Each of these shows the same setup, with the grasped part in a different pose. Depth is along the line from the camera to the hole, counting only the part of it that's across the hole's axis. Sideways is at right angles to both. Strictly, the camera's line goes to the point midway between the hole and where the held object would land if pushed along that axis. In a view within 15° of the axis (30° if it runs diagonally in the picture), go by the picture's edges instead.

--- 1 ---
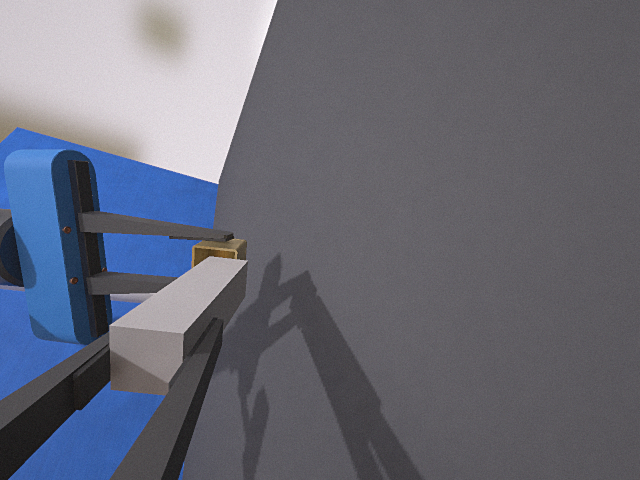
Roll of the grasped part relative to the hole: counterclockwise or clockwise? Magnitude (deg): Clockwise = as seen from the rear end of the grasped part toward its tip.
0°
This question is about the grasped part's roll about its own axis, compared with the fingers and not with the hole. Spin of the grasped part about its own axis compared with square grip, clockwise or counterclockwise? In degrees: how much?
0°
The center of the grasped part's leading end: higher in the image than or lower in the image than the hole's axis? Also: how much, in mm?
4.8 mm lower
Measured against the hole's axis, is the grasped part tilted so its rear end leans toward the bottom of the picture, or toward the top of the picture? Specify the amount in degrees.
0°
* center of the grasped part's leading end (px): (227, 276)
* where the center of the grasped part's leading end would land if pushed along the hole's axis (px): (228, 276)

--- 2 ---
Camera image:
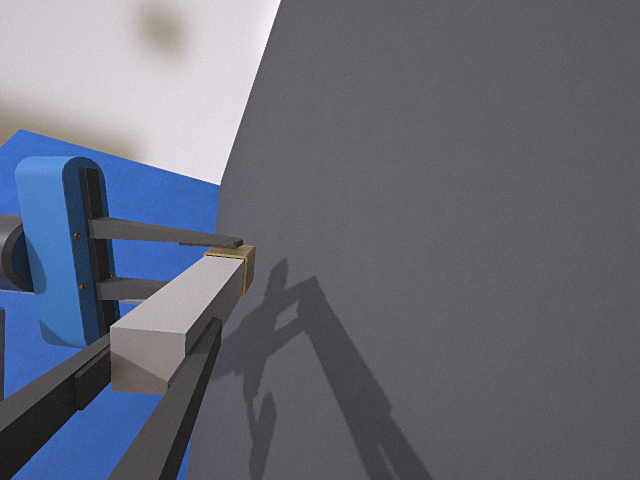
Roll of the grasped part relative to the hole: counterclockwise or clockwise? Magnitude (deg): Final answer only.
0°
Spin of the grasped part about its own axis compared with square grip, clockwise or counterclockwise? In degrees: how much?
0°
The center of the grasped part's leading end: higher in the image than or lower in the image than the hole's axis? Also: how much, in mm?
0.0 mm
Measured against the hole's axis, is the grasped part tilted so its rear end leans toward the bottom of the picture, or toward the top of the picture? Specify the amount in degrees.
0°
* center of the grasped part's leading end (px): (223, 275)
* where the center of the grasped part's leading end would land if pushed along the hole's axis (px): (224, 275)

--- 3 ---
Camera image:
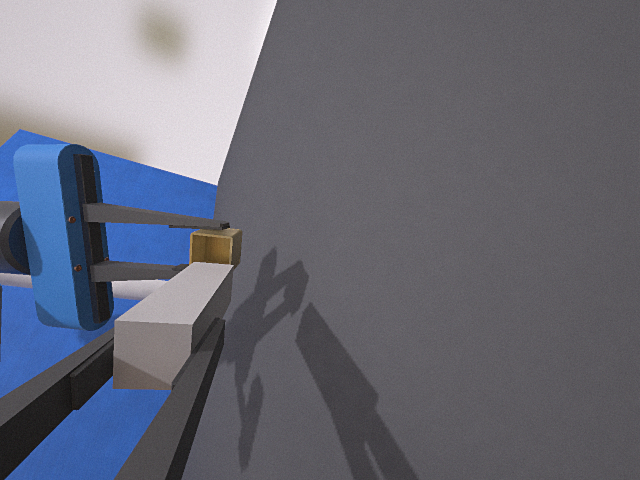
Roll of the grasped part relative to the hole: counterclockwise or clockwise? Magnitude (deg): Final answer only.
0°
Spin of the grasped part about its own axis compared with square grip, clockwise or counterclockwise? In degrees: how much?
0°
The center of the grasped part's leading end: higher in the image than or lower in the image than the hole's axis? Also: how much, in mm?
13.2 mm lower
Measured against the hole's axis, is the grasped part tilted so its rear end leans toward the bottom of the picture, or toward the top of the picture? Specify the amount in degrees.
3° up
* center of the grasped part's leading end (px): (212, 281)
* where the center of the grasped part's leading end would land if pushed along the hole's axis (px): (219, 274)

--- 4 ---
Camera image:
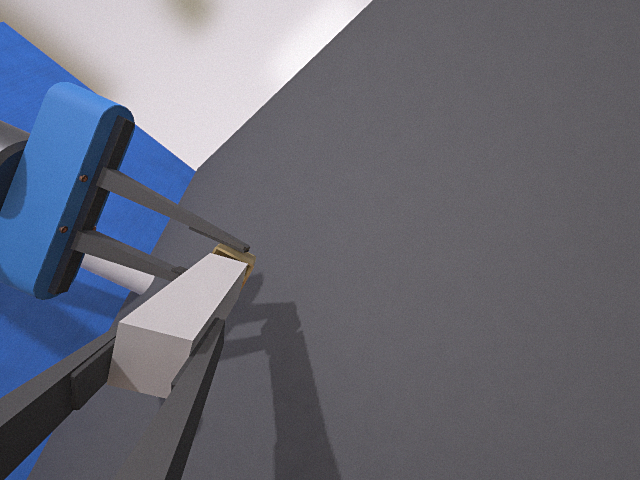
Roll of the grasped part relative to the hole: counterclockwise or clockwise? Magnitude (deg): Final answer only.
13° counterclockwise
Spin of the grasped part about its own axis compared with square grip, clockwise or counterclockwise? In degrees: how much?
10° clockwise
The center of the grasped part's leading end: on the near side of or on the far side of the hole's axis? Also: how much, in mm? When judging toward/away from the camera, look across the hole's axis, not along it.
0.2 mm to the near side
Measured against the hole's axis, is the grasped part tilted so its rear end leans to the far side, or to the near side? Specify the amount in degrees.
7° to the far side
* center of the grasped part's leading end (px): (224, 275)
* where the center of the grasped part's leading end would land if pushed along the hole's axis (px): (225, 274)
